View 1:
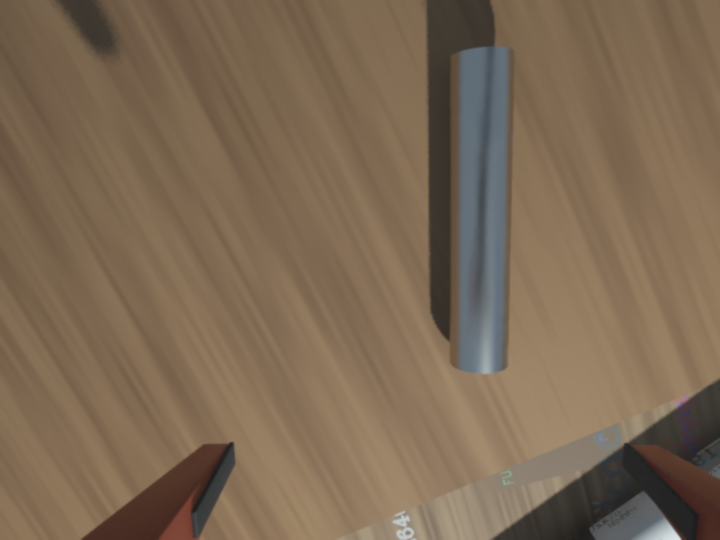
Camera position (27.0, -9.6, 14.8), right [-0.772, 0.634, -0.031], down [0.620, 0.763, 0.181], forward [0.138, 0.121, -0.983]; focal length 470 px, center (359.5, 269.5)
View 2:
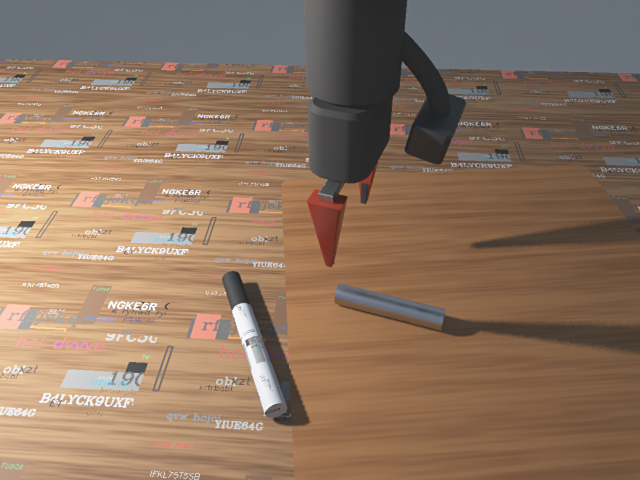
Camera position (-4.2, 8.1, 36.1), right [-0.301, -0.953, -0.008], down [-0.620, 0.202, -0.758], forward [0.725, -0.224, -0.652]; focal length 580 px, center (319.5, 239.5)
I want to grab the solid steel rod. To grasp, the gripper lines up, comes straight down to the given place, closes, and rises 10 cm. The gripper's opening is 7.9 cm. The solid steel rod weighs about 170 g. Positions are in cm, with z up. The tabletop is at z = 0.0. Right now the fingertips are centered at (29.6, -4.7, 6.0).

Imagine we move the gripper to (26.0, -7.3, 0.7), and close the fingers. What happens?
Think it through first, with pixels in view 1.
Open fingertips: (318, 221) and (584, 218)
Their height above the table: 0.7 cm
Way in: clear.
The fingers overlap it by 1.1 cm from their tips.
Width at the pads: 1.7 cm
Once gripped, the pads press on it head-on.
Weight: about 170 g
Center of mass: (479, 218), 0.1 cm horizontally from the middle of where it's gripped
The pads can hold that.
Answer: It's held firmly, and lifts cleanly.
